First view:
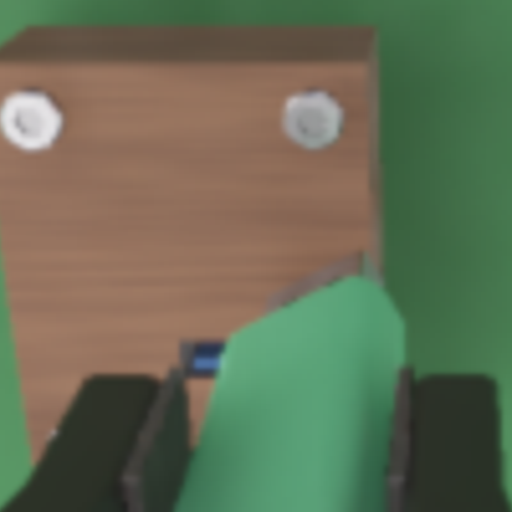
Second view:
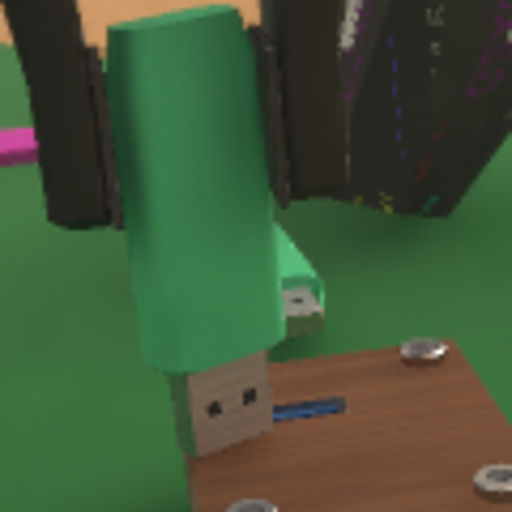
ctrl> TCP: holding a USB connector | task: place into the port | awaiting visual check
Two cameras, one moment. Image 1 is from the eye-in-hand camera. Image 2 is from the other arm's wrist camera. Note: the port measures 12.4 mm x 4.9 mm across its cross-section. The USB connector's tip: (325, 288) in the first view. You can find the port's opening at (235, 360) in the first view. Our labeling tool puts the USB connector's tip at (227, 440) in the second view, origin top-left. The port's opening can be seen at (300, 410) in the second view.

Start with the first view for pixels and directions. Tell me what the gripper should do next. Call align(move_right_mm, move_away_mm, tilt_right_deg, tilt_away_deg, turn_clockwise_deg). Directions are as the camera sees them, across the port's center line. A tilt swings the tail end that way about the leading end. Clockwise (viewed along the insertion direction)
align(-7.2, 12.4, -1, -3, 28)

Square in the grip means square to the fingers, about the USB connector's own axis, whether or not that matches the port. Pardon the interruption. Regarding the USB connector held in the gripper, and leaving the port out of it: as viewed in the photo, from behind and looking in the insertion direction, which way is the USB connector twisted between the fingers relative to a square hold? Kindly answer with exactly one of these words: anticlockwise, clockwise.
anticlockwise

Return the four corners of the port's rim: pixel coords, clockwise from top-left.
(178, 340), (289, 340), (291, 379), (181, 379)

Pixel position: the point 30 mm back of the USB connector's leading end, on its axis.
(297, 438)

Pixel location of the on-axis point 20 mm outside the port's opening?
(204, 449)

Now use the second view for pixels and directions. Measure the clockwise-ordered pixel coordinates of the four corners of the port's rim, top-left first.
(251, 408), (343, 396), (350, 411), (256, 424)

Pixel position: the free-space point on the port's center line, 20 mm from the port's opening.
(286, 268)

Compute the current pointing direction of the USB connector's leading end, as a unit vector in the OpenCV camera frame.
[0.13, 0.95, 0.30]

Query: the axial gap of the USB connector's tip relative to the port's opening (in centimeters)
0.20 cm

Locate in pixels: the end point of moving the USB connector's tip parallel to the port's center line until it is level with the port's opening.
(228, 454)

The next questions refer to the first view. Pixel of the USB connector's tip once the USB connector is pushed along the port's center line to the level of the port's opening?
(327, 281)

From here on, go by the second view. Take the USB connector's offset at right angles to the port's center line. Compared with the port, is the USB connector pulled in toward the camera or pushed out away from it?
Pulled in

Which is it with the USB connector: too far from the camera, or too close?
Too close to the camera, 10.5 mm.
